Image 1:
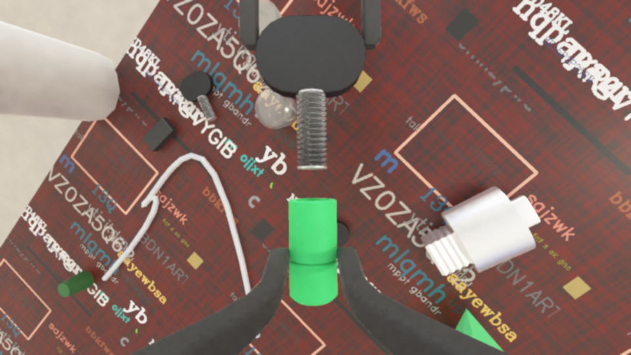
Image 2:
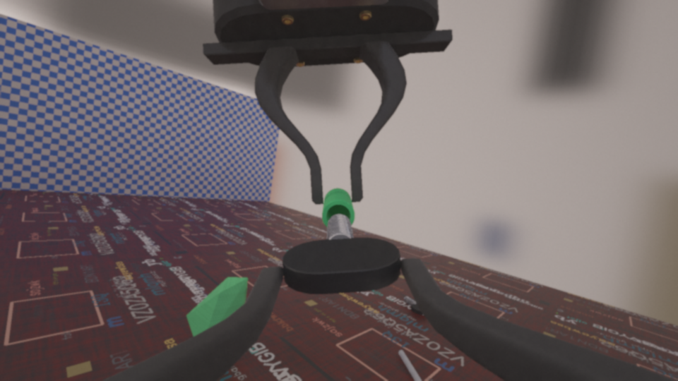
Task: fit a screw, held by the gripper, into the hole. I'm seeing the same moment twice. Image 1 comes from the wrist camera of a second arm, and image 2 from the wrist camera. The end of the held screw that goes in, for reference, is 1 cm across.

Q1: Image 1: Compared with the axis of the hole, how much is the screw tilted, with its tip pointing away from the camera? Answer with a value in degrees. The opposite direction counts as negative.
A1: 0
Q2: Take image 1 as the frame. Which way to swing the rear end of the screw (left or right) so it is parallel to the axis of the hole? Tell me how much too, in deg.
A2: 0 degrees
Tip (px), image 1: [312, 168]
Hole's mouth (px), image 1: [312, 199]
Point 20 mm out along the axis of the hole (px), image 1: [312, 136]
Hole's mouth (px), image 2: [338, 216]
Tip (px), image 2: [339, 225]
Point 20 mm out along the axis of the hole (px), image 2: [339, 230]
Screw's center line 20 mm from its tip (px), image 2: [340, 242]
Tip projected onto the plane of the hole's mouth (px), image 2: [338, 218]
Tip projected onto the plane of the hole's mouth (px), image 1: [312, 199]
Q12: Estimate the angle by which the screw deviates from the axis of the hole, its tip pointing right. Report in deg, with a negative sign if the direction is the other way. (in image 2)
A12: 0
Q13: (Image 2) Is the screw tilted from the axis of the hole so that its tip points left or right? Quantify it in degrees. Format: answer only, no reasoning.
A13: 0 degrees
